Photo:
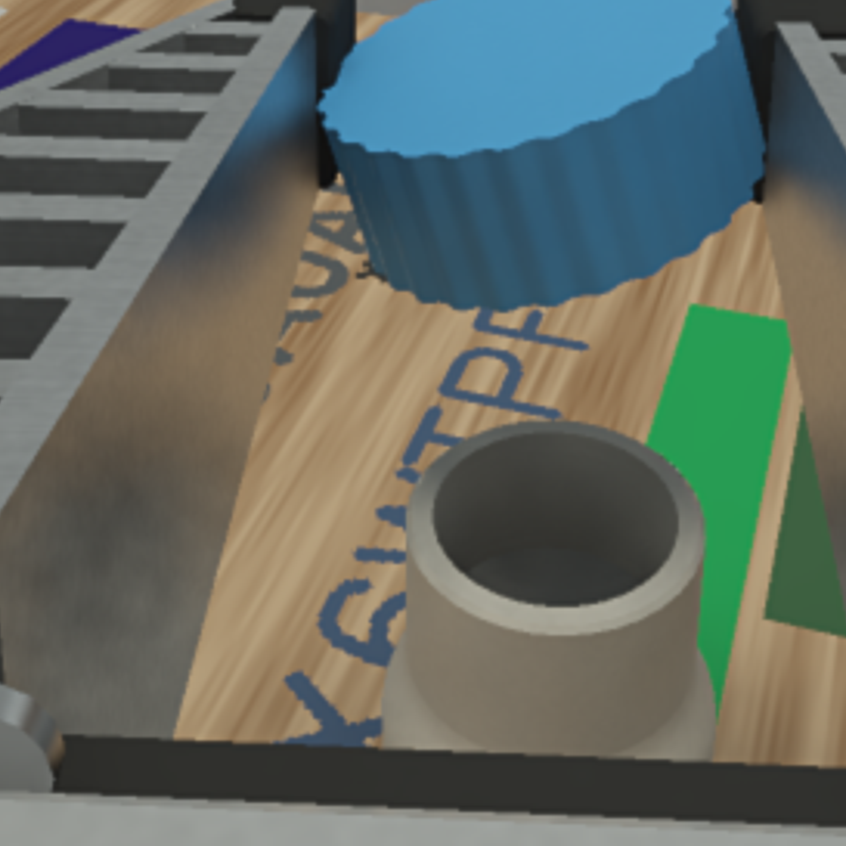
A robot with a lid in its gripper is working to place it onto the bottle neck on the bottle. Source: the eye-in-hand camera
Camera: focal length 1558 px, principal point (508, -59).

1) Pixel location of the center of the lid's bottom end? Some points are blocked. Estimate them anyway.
(563, 187)
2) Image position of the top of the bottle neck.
(555, 513)
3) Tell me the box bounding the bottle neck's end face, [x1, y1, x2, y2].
[411, 419, 699, 624]
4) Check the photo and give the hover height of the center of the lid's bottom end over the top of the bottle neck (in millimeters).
29.7 mm
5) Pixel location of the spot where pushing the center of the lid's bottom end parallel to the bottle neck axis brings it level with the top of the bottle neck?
(552, 477)
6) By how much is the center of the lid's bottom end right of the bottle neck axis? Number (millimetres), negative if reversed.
-0.4
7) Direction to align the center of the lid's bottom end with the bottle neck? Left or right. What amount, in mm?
Right, 0.4 mm
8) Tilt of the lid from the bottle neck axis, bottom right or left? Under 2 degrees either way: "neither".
Right
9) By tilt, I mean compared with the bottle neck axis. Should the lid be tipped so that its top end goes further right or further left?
right
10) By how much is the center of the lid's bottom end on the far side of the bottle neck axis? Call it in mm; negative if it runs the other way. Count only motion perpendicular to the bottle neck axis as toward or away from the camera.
4.5
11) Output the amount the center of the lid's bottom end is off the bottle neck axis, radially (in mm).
4.5 mm
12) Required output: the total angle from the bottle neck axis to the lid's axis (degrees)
16 degrees
